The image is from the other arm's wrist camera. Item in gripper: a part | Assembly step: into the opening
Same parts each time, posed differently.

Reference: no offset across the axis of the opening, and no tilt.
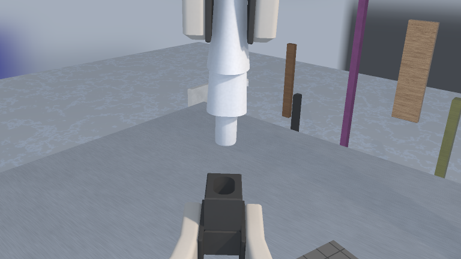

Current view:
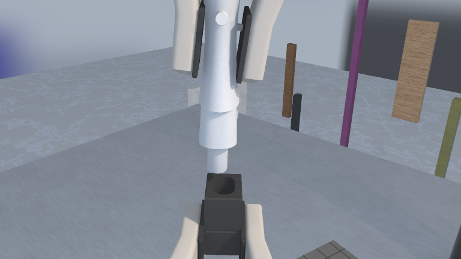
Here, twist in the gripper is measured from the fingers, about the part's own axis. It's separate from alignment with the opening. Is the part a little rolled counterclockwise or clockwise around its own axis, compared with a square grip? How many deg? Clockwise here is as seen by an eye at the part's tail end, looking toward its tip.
0.4° counterclockwise
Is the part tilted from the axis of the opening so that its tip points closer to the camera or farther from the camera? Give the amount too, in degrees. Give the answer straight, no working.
2.4° farther
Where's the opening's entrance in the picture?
(224, 185)

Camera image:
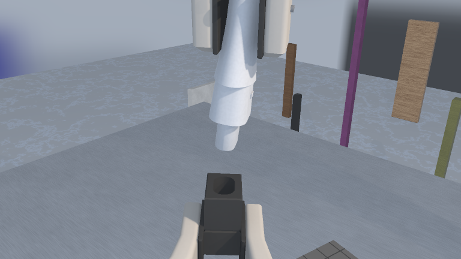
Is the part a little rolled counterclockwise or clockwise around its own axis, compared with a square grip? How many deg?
0.1° clockwise
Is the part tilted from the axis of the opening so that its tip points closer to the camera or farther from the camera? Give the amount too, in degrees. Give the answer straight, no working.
3.9° farther
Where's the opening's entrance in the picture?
(224, 185)

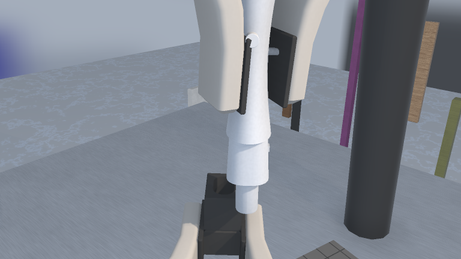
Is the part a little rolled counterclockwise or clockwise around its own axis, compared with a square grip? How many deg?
29.8° clockwise
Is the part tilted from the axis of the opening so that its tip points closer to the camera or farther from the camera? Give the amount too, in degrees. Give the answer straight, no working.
3.3° closer
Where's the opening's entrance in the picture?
(224, 185)

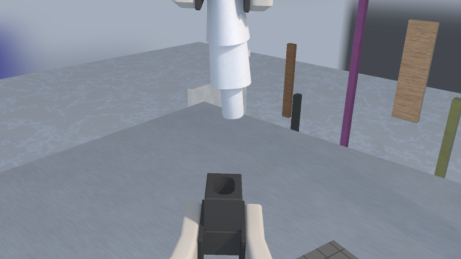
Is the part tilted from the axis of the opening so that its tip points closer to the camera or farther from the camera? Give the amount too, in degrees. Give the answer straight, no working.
2.3° farther
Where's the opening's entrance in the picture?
(224, 185)

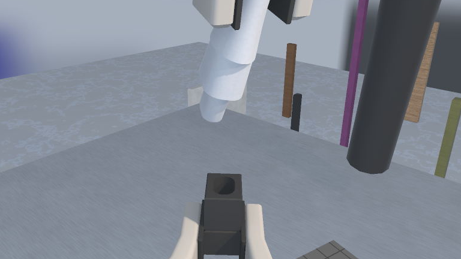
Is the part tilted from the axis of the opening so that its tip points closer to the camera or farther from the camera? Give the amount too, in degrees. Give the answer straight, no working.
15.0° farther
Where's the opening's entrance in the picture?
(224, 185)

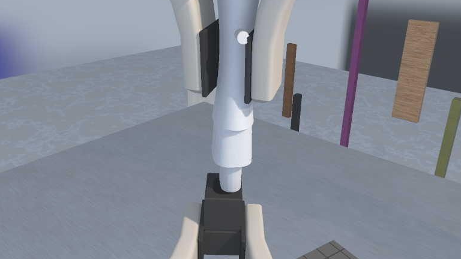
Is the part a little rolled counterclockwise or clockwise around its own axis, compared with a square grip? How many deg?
26.8° counterclockwise
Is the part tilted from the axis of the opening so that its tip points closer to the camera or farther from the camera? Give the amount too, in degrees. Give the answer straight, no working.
0.4° farther
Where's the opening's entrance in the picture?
(224, 185)

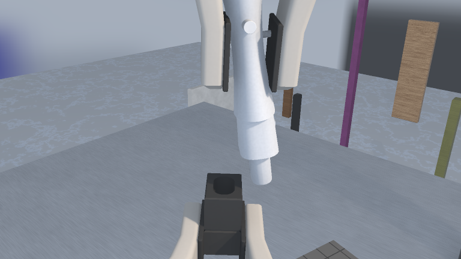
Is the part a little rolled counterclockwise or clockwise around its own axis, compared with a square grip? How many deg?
0.1° clockwise
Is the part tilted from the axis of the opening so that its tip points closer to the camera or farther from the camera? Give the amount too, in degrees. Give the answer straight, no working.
0.2° closer
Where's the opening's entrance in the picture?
(224, 185)
